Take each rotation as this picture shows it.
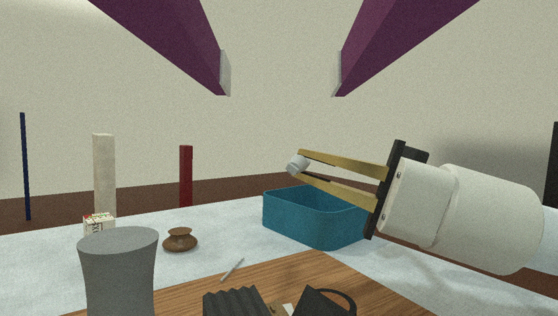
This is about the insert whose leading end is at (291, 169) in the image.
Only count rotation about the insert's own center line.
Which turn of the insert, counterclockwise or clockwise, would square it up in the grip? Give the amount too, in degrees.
counterclockwise, 18.4°
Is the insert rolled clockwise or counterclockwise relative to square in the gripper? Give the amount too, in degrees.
clockwise, 18.4°
